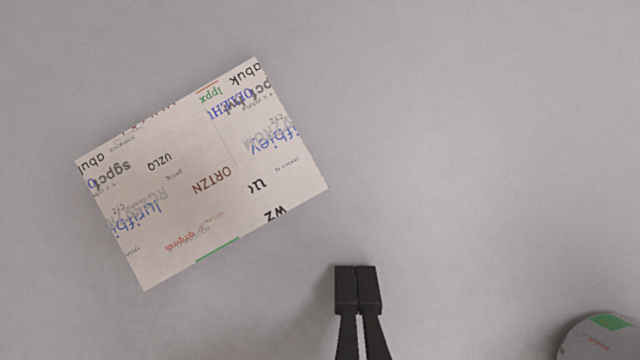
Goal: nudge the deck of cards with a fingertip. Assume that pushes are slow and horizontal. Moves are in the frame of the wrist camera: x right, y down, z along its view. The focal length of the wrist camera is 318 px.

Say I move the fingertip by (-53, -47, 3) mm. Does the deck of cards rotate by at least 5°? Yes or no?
Yes

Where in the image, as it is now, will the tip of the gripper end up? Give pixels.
(249, 174)
